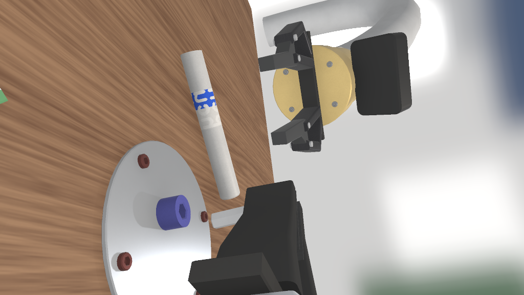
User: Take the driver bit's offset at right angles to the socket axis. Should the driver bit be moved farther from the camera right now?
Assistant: Yes
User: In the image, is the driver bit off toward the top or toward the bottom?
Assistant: Bottom
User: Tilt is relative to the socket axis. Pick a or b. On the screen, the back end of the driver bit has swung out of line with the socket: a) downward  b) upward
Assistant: b
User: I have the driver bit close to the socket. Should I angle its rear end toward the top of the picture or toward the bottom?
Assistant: Bottom
